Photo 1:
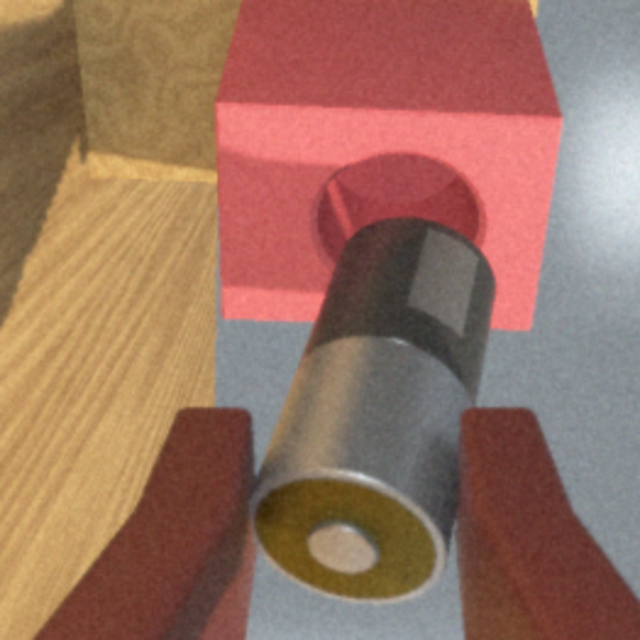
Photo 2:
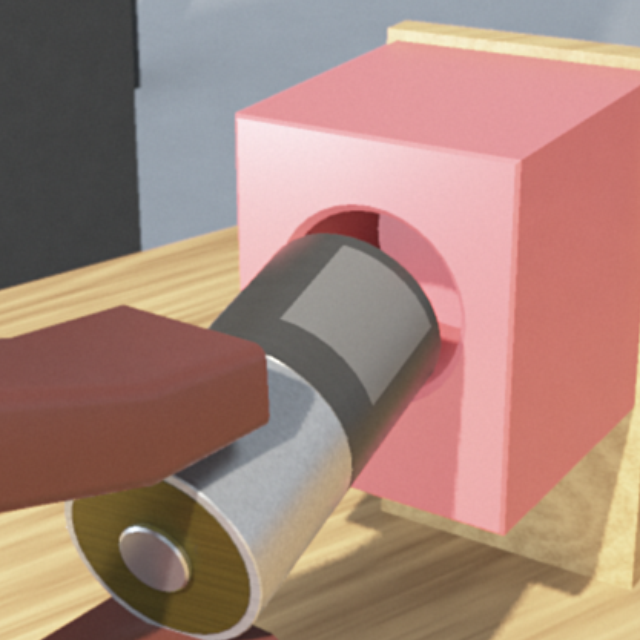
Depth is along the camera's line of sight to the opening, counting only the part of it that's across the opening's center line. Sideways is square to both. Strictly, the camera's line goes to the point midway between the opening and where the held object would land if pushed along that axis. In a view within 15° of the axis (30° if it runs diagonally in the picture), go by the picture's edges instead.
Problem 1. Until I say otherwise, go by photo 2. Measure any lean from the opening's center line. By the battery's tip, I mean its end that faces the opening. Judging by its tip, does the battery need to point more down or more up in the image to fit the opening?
down
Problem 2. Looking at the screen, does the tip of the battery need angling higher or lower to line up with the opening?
Lower
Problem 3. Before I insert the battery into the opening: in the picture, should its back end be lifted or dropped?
Lifted
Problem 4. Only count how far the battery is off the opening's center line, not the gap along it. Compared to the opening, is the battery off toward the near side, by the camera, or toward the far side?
Toward the near side, 4.3 mm.
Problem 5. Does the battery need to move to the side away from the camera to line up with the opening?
Yes
